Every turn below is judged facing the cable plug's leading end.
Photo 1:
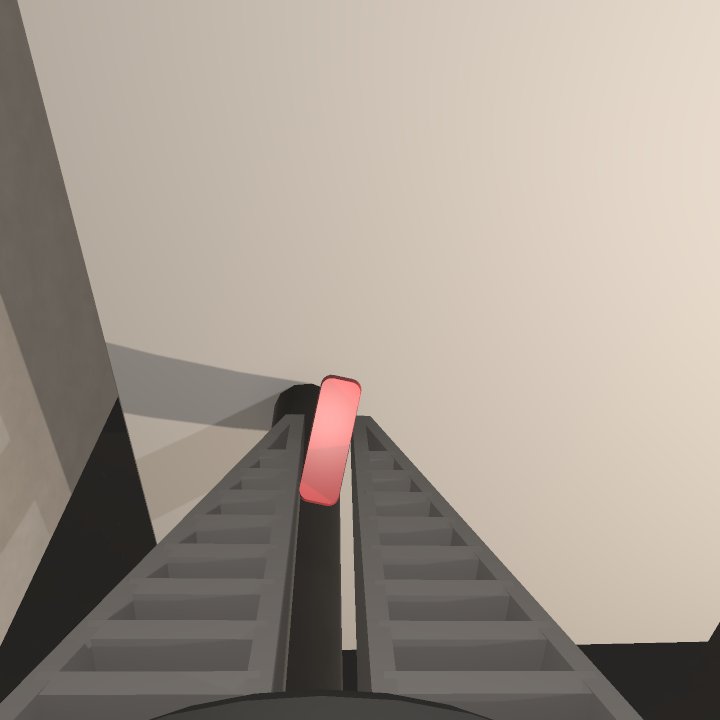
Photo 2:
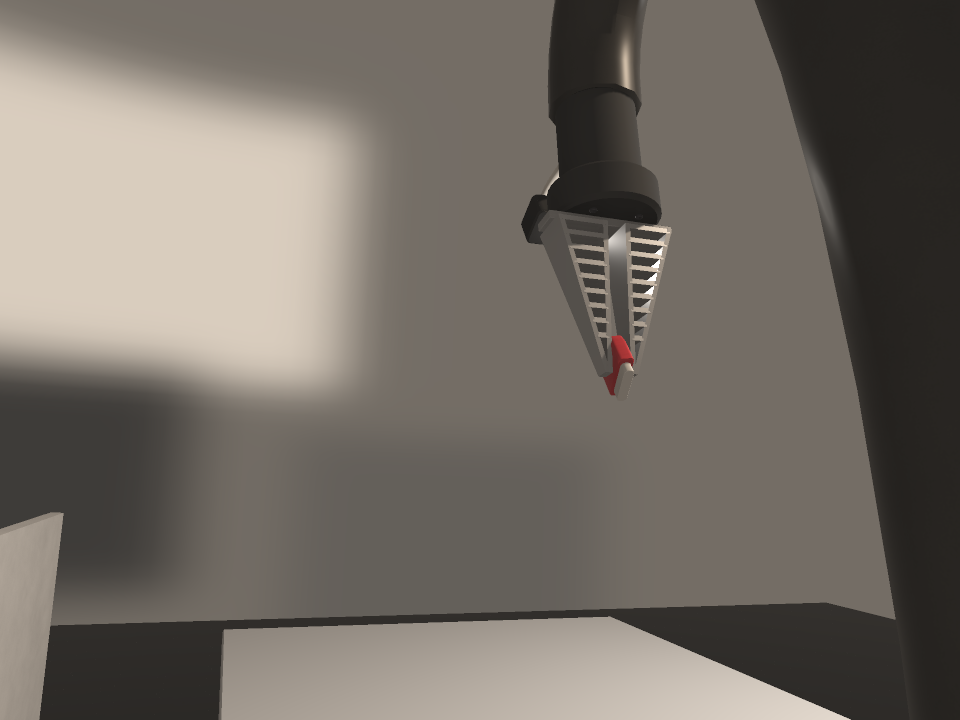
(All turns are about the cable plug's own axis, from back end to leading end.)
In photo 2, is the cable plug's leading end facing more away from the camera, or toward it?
Toward
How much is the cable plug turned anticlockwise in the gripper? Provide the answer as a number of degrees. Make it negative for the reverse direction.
11
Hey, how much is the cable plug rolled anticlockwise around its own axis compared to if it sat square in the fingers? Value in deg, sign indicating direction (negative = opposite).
11
